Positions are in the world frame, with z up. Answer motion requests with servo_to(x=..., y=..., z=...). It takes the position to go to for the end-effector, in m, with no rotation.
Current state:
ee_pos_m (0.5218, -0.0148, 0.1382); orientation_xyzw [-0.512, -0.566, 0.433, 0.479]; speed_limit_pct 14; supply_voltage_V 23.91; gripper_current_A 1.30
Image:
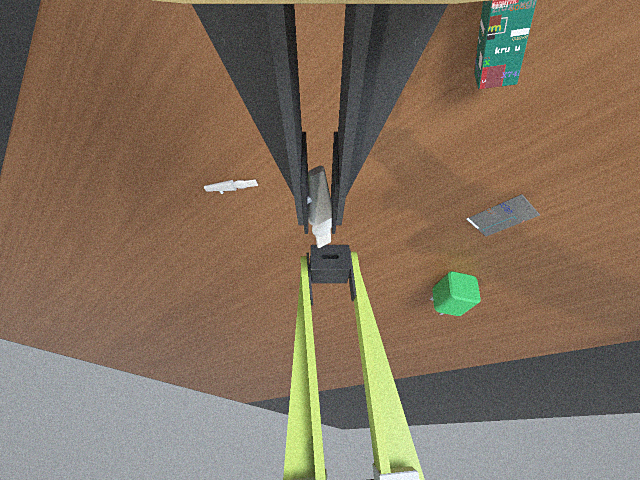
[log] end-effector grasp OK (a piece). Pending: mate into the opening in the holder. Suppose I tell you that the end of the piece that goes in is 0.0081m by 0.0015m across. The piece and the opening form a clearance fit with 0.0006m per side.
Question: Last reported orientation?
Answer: [-0.512, -0.566, 0.433, 0.479]

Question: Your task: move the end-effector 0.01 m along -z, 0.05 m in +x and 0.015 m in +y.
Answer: servo_to(x=0.5718, y=0.0002, z=0.1282)
